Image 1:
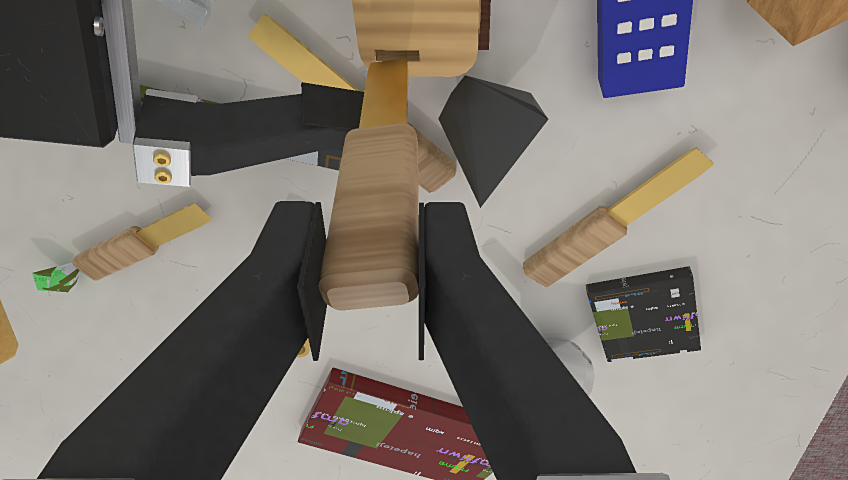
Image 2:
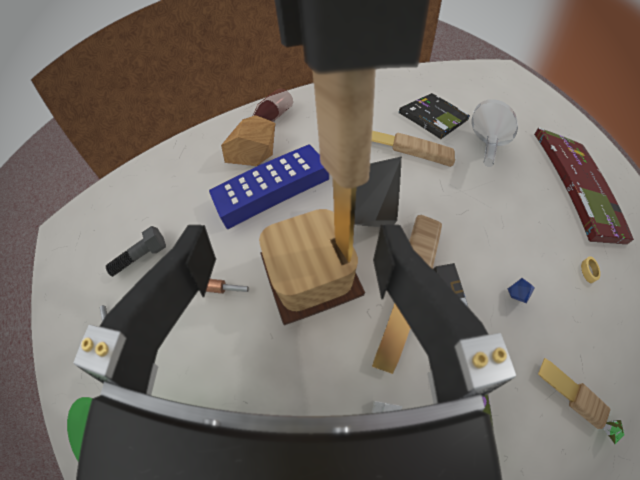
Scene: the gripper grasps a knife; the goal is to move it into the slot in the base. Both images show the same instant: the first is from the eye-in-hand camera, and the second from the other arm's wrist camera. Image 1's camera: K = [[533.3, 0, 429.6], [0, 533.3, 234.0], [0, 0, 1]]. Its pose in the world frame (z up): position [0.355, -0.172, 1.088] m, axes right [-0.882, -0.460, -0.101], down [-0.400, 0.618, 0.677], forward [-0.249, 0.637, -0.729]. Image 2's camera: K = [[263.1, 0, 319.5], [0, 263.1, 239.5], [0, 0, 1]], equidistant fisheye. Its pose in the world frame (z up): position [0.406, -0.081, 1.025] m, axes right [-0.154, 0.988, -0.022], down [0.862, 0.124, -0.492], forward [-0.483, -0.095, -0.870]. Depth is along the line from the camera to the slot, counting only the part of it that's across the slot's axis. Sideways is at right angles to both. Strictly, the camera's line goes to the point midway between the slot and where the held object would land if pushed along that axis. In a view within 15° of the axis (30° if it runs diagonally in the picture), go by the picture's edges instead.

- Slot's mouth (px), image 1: (397, 56)
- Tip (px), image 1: (388, 61)
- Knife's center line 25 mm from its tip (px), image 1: (386, 95)
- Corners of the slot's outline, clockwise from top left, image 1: (374, 50), (418, 50), (419, 61), (376, 61)
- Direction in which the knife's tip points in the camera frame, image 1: [-0.02, -0.68, 0.74]
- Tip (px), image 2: (343, 252)
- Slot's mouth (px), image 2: (339, 250)
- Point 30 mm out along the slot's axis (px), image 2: (342, 218)
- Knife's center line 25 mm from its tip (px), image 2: (343, 220)
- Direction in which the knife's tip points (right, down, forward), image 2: [0.07, 0.58, 0.81]
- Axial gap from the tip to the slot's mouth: 3 mm
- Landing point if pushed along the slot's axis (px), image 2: (342, 254)
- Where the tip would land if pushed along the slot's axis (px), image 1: (390, 58)
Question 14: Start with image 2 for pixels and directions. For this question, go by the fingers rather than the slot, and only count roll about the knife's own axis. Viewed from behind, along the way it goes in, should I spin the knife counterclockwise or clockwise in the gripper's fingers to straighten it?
clockwise
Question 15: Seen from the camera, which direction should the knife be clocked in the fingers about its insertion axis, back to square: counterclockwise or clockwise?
clockwise
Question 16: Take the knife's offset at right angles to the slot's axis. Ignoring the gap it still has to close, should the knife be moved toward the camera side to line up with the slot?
No
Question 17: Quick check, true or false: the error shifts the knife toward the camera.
True
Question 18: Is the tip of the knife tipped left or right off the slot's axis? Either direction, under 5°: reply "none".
none
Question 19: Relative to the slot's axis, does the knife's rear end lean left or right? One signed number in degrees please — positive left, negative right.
3
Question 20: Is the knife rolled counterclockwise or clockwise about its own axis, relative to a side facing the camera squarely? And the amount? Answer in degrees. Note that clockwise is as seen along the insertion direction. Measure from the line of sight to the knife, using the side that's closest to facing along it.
29° counterclockwise
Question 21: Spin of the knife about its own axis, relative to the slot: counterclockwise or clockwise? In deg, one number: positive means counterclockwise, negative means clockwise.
5
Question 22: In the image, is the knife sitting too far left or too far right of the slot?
Right
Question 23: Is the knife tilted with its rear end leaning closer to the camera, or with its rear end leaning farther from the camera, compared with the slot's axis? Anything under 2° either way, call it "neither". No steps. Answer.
Farther
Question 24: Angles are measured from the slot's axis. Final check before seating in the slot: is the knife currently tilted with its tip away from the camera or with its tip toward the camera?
It is tilted with its tip 6° toward the camera.
